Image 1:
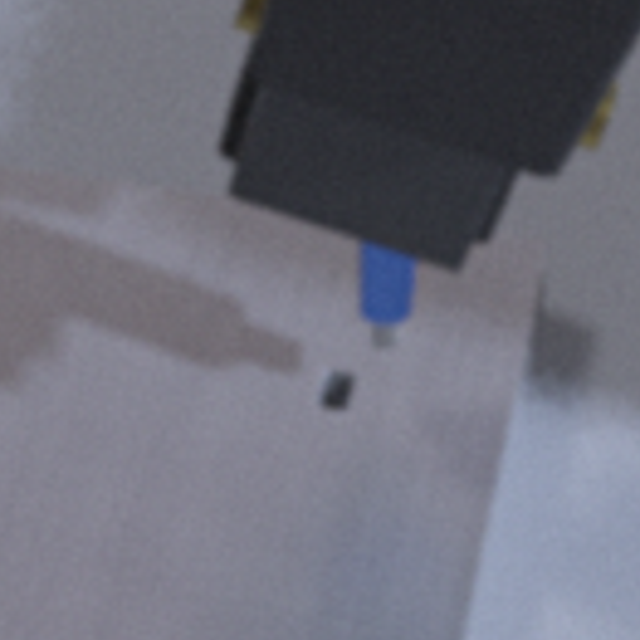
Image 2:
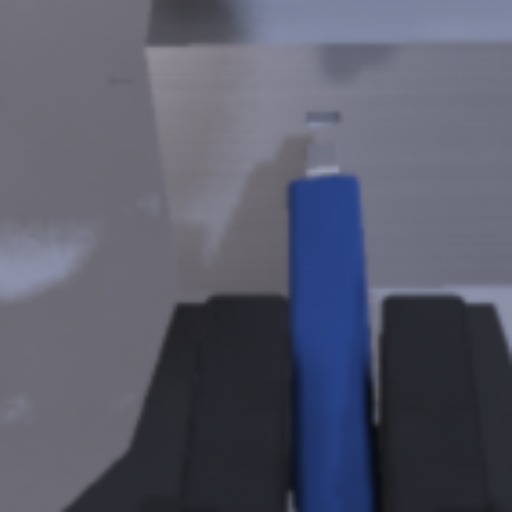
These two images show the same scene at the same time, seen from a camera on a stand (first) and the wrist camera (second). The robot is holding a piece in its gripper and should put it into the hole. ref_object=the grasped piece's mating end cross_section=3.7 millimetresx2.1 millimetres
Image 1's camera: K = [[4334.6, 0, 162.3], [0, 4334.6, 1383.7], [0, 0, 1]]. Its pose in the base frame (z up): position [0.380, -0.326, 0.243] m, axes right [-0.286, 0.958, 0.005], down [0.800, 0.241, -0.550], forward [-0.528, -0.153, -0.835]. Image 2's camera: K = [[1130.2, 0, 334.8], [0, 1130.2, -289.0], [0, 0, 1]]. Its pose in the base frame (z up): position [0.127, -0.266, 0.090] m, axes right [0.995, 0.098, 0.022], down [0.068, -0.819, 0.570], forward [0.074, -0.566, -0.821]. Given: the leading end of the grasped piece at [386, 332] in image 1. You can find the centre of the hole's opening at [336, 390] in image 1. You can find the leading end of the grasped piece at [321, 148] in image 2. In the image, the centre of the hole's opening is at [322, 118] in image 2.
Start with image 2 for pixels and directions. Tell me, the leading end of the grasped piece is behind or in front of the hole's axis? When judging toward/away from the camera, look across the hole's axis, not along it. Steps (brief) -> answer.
Image 2: tip at [321, 148], hole at [322, 118]
Image 1: tip at [386, 332], hole at [336, 390]
Let g be the gap along the axis, d the offset away from image 2's camera, and s the offset to the right in image 2
s ≈ -0.1 mm
In image 2 it looks 3.2 mm out along the axis: 0.81 g + 0.58 d = 3.2
In image 1 it looks 3.6 mm across the axis (right is positive): -0.99 d - 0.13 s = 3.6
Solving: g = 6.5 mm, d = -3.6 mm
So: In front

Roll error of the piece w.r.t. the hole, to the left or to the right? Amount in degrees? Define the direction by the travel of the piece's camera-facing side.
Left, 6 degrees

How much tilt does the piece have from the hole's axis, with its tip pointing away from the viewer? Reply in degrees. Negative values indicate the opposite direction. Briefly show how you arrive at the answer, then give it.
If it were straight, the piece would be seen about 56° from end-on
It's seen about 57° from end-on
Its tail end leans 57 - 56 = 1° away from the viewer, so its tip points toward the viewer
So: -1
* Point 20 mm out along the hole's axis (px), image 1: [346, 187]
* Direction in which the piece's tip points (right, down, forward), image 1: [0.02, 0.53, 0.85]
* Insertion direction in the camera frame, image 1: [0.00, 0.55, 0.84]
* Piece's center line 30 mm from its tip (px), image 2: [335, 443]
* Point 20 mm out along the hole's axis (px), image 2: [324, 283]
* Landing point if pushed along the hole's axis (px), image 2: [321, 99]
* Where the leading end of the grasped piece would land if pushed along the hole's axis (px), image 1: [382, 395]

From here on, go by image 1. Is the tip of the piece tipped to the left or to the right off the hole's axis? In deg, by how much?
Right, 2 degrees
